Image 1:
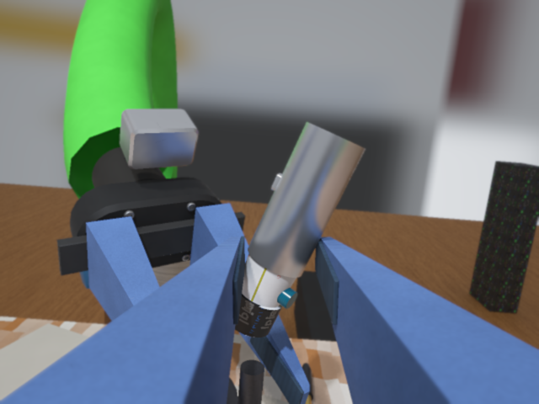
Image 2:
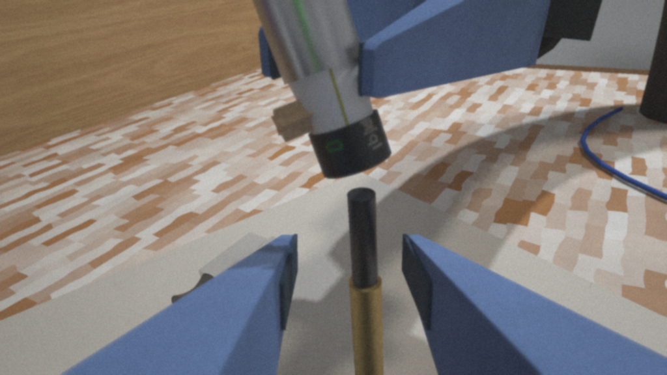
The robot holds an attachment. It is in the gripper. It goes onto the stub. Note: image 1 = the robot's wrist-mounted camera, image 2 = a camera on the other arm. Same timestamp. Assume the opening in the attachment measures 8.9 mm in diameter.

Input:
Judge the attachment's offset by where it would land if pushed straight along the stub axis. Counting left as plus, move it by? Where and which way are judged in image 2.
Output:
-0.6 mm
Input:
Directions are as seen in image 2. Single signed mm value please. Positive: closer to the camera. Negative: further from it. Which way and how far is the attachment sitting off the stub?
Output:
8.0
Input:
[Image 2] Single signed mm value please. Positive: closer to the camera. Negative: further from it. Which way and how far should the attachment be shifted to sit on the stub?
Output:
-8.0
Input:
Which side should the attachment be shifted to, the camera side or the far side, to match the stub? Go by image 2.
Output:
The far side, 8.0 mm.
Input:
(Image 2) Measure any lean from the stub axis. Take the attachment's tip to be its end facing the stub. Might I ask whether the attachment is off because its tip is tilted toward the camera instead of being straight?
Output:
Yes
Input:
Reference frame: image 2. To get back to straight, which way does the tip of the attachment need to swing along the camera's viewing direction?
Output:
Away from the camera
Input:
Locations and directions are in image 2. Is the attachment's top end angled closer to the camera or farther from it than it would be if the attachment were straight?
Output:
It's angled farther from the camera.
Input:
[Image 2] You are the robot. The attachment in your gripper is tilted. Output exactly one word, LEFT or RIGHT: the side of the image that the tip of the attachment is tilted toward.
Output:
RIGHT
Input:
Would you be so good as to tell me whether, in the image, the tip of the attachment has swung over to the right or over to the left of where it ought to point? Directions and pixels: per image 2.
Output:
It has swung 16° over to the right.
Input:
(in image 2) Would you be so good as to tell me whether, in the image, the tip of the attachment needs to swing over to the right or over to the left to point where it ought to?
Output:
It needs to swing 16° over to the left.
